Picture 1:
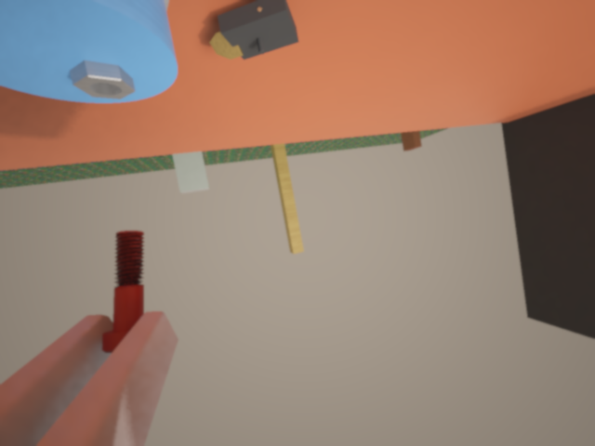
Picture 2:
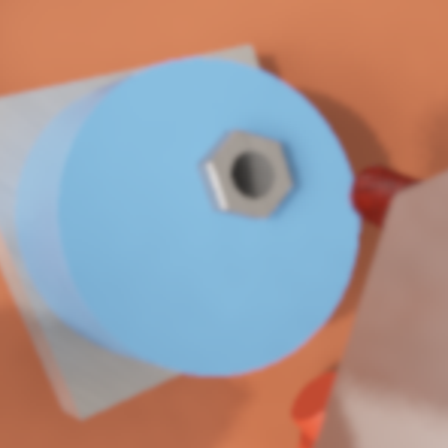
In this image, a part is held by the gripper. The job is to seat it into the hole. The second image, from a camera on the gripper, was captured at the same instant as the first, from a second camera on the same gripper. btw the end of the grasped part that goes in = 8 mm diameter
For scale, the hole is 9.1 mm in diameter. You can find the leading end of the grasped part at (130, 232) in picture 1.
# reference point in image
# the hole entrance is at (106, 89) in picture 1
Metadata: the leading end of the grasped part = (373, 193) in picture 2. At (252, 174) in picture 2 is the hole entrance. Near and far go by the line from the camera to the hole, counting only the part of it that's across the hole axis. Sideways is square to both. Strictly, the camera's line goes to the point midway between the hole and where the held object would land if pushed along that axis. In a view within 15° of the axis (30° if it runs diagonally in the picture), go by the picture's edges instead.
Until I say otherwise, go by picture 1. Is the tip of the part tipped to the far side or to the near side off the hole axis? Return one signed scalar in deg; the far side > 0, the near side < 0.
12

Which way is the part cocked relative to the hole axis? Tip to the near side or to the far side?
Far side
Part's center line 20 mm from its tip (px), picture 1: (129, 296)
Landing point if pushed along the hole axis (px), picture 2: (207, 204)
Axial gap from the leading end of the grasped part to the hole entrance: 51.4 mm

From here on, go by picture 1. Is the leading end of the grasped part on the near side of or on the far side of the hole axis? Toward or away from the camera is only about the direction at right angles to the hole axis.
Near side

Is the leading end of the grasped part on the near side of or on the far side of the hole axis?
Near side
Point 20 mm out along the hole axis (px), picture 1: (118, 145)
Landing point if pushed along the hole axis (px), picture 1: (95, 72)
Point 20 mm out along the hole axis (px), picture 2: (309, 168)

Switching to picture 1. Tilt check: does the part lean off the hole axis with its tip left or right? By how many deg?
10 degrees right

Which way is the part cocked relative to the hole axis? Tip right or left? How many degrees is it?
10 degrees right

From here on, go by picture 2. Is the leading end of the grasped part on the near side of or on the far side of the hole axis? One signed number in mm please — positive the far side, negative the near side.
-9.7

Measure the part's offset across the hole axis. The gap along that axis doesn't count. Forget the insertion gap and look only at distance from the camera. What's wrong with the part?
Too close to the camera.

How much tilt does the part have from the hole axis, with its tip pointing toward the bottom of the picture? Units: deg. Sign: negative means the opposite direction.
-13
